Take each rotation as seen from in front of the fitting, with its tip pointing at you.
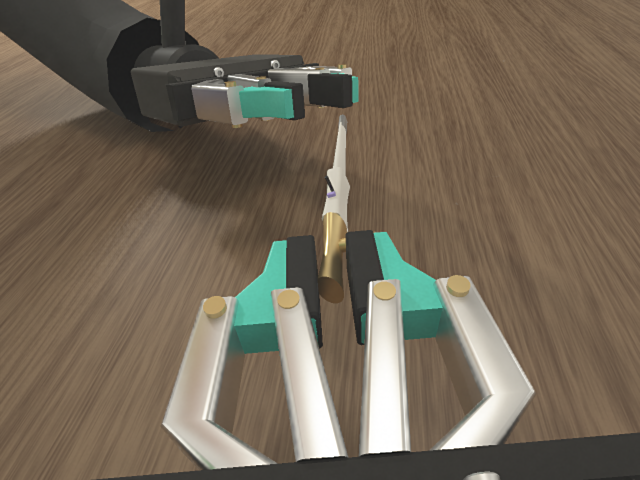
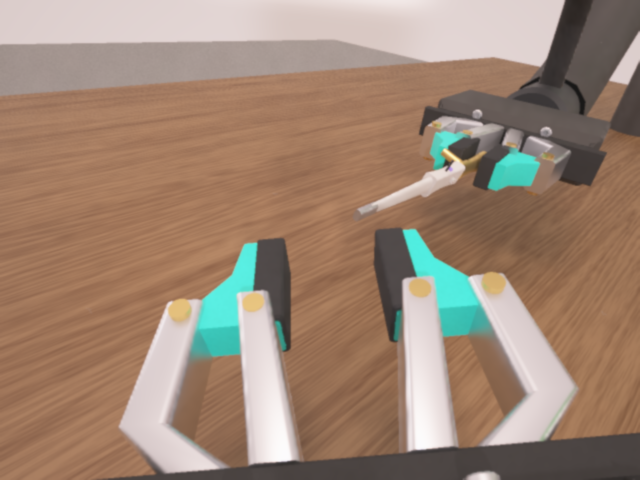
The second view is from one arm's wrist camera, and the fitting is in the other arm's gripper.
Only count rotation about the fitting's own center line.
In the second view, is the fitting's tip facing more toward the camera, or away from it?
Toward

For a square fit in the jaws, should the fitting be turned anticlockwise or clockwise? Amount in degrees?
18° anticlockwise

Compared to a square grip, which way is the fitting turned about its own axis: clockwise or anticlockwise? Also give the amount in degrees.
18° clockwise
